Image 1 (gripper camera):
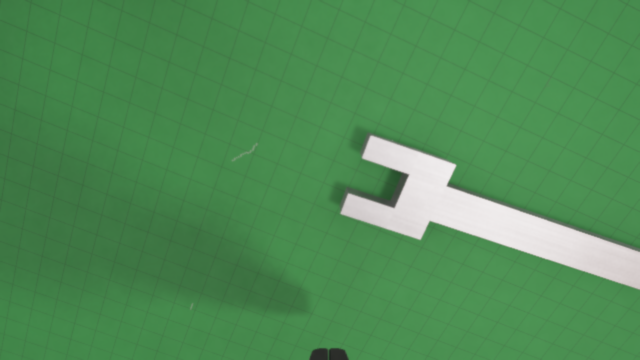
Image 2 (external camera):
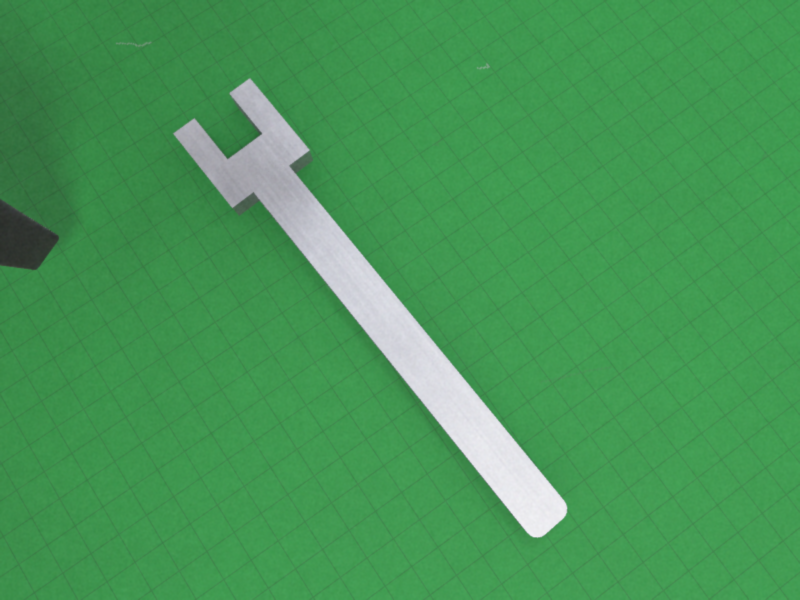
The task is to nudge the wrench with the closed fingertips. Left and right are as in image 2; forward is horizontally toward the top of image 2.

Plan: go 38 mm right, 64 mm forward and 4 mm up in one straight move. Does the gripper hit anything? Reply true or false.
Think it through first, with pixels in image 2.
Path of the gripper's tip: (34, 244) to (185, 21)
Height above the table: 23 mm to 27 mm
Nothing is in the way.
Answer: false
